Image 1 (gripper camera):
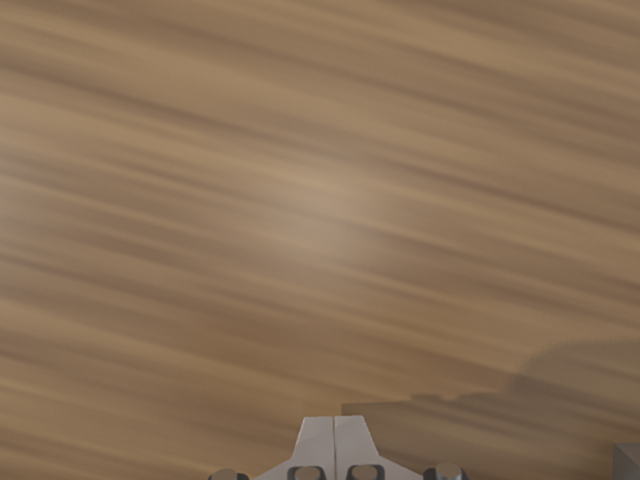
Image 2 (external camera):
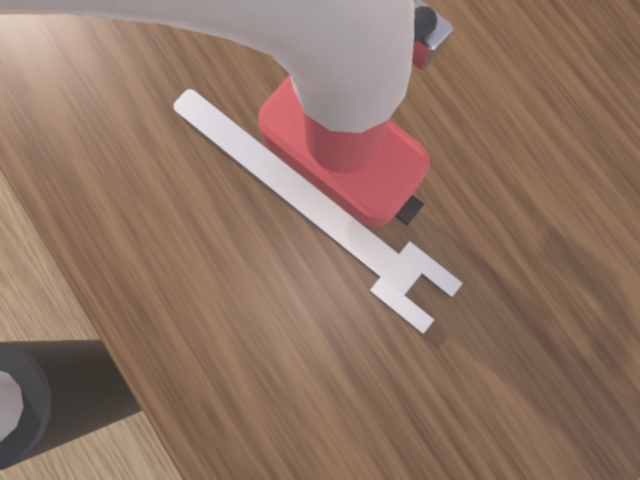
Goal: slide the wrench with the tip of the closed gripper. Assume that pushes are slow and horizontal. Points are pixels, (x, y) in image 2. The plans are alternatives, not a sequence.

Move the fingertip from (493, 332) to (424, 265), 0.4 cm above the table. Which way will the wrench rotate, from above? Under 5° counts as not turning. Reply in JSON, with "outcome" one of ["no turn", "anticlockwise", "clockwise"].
{"outcome": "no turn"}

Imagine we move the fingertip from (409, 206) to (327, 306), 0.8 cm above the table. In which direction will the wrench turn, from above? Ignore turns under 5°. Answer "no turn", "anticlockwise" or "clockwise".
clockwise

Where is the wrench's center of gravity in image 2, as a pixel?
(319, 210)
